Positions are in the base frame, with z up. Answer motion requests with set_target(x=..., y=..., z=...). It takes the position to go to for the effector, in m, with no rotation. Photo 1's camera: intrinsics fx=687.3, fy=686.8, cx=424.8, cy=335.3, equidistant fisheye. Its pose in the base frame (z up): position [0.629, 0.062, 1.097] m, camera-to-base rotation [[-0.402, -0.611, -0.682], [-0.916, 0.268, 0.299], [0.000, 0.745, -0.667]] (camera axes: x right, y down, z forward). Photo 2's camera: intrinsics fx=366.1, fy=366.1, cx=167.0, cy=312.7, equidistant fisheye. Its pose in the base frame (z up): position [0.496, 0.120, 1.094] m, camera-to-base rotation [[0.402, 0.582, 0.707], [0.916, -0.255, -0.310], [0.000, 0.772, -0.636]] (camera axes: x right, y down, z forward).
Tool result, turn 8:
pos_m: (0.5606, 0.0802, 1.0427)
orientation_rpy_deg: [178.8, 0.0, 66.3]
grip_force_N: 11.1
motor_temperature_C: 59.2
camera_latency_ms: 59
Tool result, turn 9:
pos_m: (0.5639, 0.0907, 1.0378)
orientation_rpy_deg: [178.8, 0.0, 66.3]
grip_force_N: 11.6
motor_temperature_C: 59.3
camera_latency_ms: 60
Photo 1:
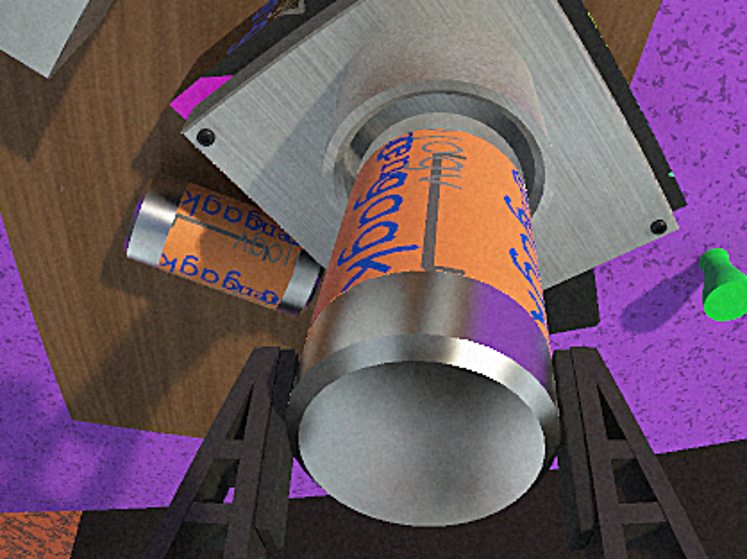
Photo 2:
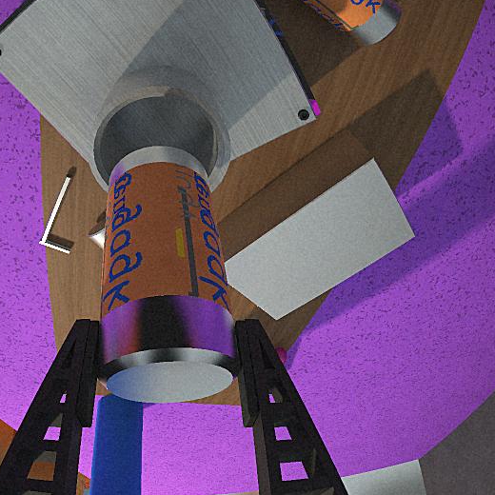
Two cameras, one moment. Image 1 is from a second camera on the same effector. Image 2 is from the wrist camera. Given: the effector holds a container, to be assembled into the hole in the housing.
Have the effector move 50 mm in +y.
set_target(x=0.5639, y=0.1407, z=1.0378)

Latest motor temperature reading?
59.3 C

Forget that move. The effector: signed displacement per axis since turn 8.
(0.0033, 0.0105, -0.0049)

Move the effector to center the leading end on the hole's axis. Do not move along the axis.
set_target(x=0.5582, y=0.0933, z=1.0378)
